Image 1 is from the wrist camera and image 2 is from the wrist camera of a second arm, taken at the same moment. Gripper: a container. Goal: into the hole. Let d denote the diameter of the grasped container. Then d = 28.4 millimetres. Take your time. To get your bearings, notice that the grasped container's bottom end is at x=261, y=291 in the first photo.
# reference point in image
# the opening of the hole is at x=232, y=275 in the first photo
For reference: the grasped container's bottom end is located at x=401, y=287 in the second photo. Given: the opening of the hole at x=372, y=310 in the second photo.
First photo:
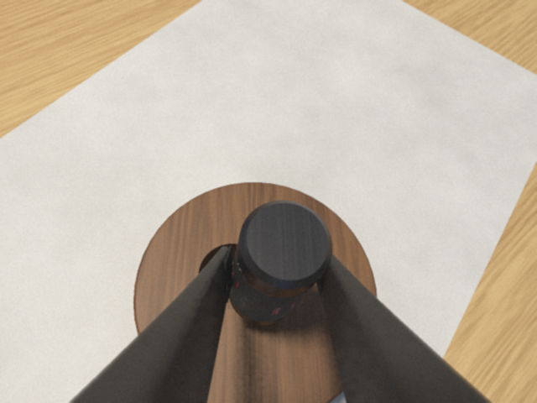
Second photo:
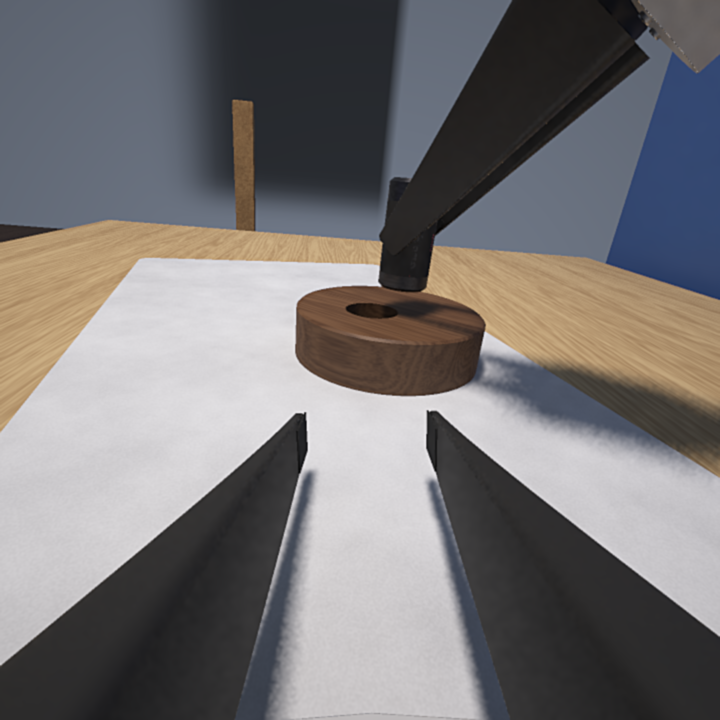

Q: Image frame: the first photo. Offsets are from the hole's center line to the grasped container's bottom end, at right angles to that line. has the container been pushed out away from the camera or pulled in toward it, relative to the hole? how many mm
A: pulled in toward the camera, 8.3 mm
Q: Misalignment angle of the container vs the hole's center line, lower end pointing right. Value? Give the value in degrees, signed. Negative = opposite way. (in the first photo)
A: -2
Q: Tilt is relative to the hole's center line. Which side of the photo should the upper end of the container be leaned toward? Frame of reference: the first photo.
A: The left.
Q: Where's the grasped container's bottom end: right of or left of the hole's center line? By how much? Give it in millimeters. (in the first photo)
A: right, 14.3 mm
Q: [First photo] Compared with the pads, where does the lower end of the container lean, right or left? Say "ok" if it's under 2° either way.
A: left
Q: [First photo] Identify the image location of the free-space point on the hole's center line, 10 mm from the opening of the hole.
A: x=232, y=268
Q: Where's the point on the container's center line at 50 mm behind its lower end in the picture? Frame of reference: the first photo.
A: x=283, y=249
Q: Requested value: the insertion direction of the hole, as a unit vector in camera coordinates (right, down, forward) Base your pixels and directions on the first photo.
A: [-0.11, 0.46, 0.88]
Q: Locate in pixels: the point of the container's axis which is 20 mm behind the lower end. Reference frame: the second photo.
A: x=406, y=252
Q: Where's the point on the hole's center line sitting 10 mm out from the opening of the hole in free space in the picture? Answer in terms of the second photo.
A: x=373, y=293
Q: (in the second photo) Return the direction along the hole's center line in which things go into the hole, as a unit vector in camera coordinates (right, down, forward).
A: [-0.09, 0.91, 0.40]
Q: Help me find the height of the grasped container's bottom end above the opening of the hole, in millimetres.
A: 14.1 mm
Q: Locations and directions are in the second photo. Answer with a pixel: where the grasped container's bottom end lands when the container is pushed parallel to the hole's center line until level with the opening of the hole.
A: x=398, y=310
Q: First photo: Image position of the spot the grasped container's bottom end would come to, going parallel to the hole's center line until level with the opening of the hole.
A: x=258, y=299
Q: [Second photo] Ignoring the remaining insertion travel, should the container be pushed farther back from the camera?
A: No.
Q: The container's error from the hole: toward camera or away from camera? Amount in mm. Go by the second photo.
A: Away from camera, 5.0 mm.
